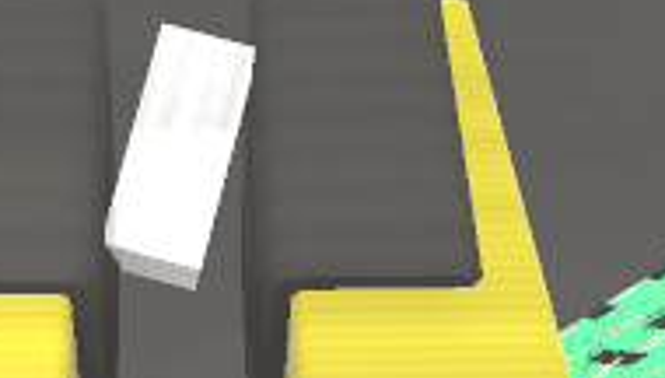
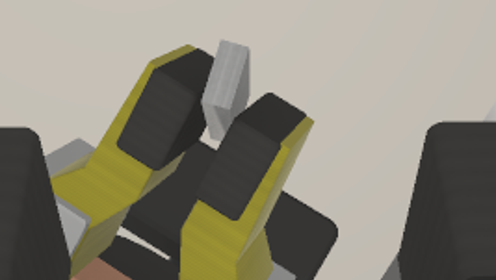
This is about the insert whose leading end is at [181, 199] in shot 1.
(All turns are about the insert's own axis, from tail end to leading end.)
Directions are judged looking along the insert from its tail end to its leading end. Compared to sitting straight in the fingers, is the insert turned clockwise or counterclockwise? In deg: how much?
clockwise, 15.9°
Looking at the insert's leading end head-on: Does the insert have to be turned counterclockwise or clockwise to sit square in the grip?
clockwise
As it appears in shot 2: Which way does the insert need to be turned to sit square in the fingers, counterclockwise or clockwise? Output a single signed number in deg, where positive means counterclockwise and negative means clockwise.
-15.9
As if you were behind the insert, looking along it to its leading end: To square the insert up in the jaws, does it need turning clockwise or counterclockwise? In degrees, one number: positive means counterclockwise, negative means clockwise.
15.9
